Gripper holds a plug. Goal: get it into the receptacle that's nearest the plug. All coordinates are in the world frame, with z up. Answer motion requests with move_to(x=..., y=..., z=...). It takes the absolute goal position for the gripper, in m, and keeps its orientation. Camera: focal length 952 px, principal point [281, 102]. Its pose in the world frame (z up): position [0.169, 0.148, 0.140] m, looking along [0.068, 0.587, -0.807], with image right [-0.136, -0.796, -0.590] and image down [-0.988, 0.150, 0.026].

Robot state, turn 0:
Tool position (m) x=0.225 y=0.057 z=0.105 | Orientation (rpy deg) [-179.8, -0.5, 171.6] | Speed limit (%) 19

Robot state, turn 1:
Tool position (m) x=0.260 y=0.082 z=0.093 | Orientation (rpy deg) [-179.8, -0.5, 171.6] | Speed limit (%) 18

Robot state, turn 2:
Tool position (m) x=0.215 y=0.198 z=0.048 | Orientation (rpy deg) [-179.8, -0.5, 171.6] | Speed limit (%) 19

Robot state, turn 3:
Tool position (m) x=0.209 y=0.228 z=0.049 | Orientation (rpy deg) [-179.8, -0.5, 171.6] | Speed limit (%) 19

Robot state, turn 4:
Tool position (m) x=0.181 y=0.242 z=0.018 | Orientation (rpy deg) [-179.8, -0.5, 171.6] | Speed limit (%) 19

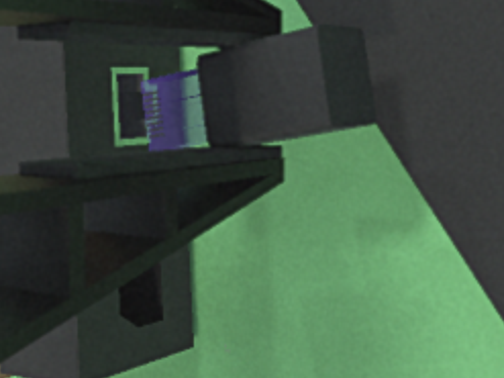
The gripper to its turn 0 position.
move_to(x=0.225, y=0.057, z=0.105)

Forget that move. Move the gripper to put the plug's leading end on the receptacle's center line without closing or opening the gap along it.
move_to(x=0.183, y=0.242, z=0.010)

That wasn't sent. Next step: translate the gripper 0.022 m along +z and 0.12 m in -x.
move_to(x=0.061, y=0.242, z=0.040)

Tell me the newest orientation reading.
[-179.8, -0.5, 171.6]
